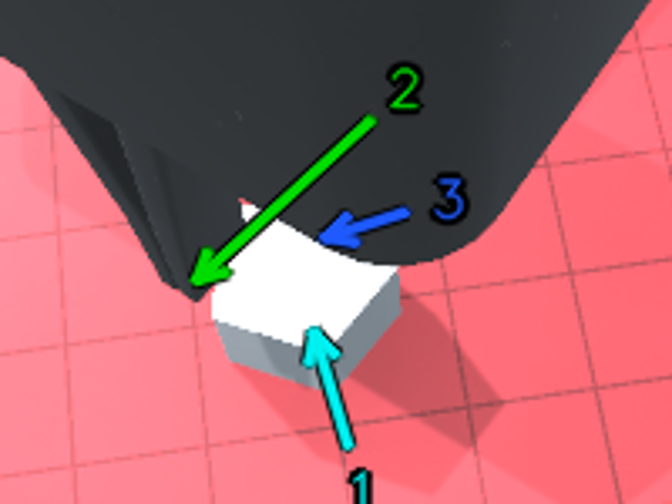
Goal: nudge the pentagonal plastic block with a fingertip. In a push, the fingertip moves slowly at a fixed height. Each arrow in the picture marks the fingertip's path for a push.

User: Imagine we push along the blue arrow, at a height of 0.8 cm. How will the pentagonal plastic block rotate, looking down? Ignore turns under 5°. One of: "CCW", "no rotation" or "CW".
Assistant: CCW
